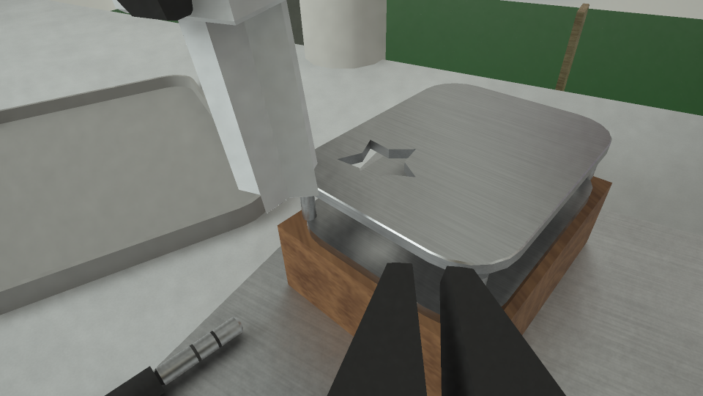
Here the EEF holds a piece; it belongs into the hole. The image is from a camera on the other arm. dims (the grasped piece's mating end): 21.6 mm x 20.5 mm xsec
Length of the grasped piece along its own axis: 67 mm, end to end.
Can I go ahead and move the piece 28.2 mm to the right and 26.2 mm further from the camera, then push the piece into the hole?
Not yet. Swing the piece's top 4 deg to the right and 3 deg further from the camera, pivoting on its lower end. Twist it 12 deg clockwise, as seen from its top. Then make that move, and push it straight in.
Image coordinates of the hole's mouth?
(380, 160)
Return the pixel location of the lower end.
(283, 187)
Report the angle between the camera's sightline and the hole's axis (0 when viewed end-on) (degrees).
57
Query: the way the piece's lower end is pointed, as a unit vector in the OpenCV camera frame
[0.10, 0.76, 0.65]
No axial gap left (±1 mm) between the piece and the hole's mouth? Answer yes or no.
no
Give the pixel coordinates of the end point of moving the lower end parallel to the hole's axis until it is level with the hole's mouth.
(288, 218)
